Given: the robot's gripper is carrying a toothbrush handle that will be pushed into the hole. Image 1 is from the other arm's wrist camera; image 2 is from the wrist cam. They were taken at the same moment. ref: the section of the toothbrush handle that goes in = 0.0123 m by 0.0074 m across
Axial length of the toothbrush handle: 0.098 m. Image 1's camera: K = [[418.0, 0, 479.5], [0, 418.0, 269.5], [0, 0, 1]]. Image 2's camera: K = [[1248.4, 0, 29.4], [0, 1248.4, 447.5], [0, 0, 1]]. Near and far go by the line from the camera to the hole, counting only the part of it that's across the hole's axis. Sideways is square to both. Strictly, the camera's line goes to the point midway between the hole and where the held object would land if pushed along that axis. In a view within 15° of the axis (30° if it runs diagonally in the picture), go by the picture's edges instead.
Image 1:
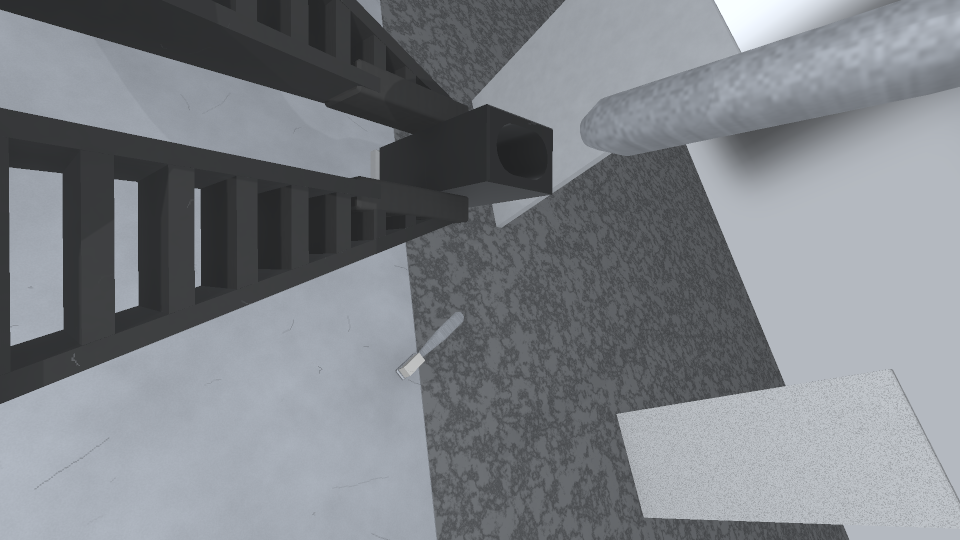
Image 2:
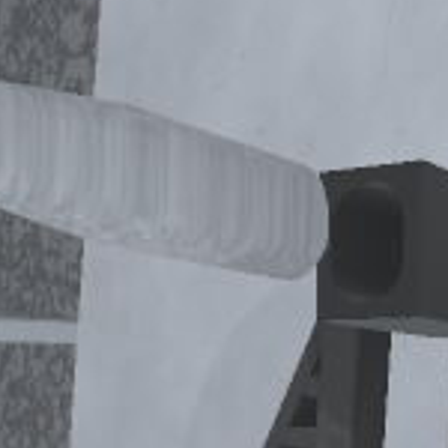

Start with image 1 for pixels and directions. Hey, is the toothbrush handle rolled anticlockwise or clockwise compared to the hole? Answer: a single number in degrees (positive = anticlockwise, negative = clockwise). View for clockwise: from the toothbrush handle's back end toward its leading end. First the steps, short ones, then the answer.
Across its leading end, its midline runs from (593, 148) to (593, 120)
Matched to the hole, that would run from (593, 148) to (593, 120)
So it's rolled about 0°
=> 0
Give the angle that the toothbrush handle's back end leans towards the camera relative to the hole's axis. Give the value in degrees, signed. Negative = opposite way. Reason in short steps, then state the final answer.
If it were straight, the toothbrush handle would be seen about 60° from end-on
It's seen about 60° from end-on
Its back end leans 60 - 60 = 0°
=> 0
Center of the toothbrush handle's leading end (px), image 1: (593, 134)
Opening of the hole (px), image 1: (523, 152)
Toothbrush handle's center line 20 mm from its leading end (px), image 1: (737, 96)
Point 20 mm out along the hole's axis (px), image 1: (626, 125)
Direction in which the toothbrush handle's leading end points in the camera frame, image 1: [-0.68, -0.01, 0.73]
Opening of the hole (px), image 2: (366, 242)
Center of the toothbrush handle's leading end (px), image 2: (309, 226)
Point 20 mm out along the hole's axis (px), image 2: (284, 220)
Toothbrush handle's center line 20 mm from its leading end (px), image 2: (212, 201)
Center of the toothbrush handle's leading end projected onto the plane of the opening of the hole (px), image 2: (366, 242)
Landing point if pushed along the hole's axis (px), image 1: (523, 152)
